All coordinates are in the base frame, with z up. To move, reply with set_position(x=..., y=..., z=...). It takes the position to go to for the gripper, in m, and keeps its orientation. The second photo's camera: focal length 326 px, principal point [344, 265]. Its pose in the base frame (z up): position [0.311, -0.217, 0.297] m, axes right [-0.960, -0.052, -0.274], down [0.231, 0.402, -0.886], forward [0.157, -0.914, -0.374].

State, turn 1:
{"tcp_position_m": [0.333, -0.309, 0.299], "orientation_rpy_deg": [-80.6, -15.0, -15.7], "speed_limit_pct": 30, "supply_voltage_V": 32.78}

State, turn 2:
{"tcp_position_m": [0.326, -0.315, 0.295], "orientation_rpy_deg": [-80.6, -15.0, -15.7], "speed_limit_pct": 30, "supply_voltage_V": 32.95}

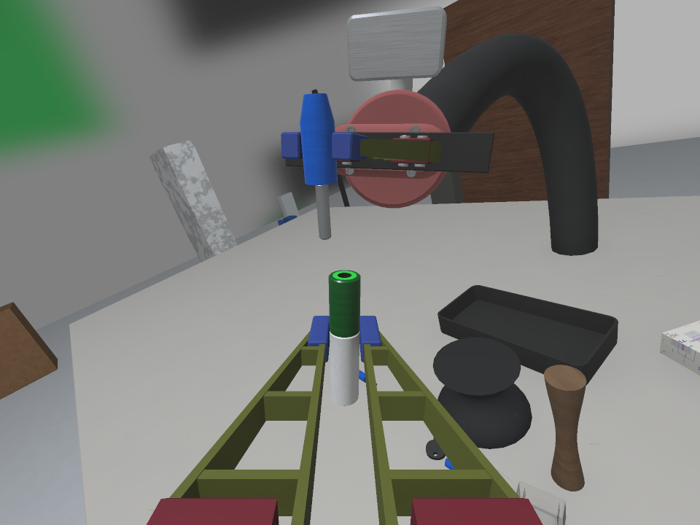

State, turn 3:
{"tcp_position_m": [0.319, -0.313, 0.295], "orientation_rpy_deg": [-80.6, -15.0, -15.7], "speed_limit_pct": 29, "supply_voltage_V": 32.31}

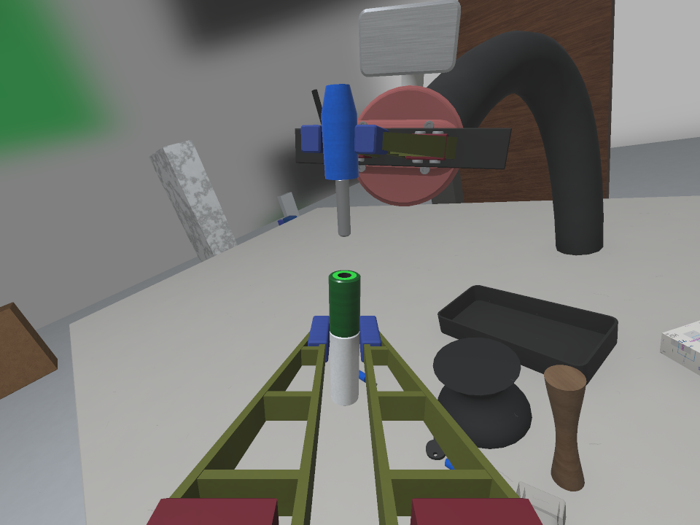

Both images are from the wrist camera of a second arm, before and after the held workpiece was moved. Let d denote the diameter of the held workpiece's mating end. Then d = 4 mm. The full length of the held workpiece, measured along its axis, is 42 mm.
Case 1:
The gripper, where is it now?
[0.319, -0.313, 0.295]

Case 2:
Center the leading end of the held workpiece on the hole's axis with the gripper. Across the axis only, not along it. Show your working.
Now at [0.319, -0.313, 0.295]
Move by [-0.001, 0.008, 0.000]
x: 0.319 - 0.001 = 0.318
y: -0.313 + 0.008 = -0.305
z: 0.295 + 0.000 = 0.295
Answer: set_position(x=0.318, y=-0.305, z=0.295)

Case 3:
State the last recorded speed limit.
29%

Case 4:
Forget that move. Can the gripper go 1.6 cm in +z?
set_position(x=0.319, y=-0.313, z=0.311)
